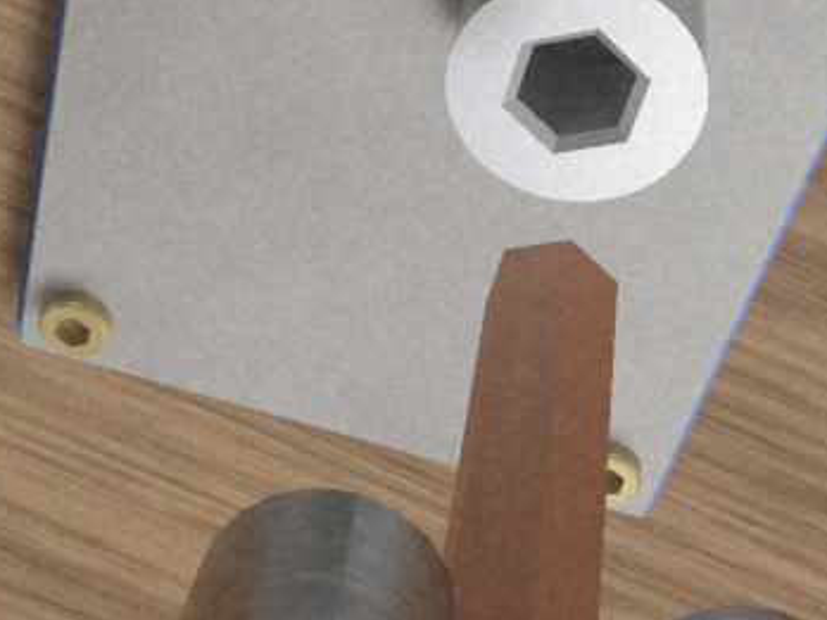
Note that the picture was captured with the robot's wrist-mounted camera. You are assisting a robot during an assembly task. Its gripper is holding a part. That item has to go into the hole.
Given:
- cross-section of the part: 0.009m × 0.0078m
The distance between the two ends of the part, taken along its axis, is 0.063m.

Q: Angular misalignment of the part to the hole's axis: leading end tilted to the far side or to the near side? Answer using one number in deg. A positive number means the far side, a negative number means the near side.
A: 0
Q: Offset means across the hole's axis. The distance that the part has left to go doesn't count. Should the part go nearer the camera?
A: Yes
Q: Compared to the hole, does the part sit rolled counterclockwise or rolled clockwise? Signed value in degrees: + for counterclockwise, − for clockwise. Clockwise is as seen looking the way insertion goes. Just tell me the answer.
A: 0
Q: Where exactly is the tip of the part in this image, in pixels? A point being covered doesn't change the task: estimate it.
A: (552, 286)
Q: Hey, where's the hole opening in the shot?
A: (575, 93)
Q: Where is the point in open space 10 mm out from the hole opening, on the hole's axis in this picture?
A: (567, 166)
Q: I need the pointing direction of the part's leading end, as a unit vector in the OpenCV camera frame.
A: [0.12, -0.54, 0.84]
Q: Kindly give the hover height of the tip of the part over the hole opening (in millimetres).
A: 17 mm
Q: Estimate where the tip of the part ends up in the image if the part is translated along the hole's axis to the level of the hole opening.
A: (567, 148)
